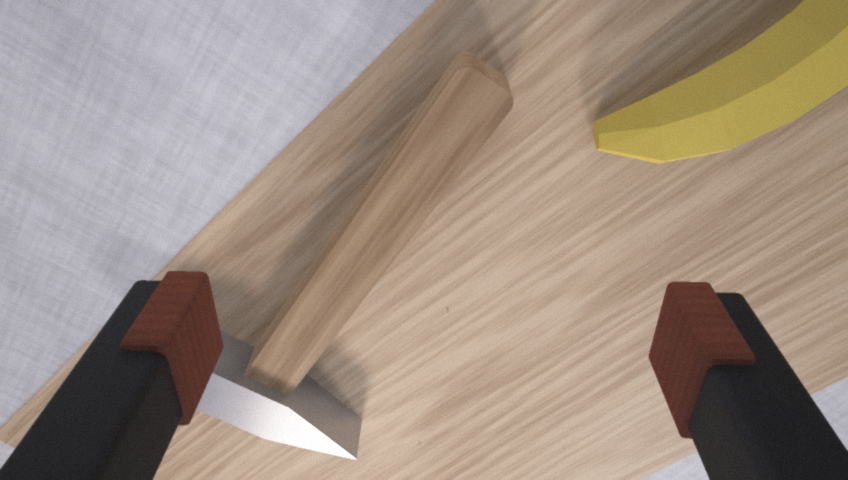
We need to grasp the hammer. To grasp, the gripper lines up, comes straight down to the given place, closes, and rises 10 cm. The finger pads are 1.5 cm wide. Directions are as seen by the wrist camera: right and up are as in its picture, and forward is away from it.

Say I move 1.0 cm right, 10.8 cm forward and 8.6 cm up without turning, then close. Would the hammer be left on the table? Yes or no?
Yes

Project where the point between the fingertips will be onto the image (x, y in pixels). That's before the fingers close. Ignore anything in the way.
(457, 34)
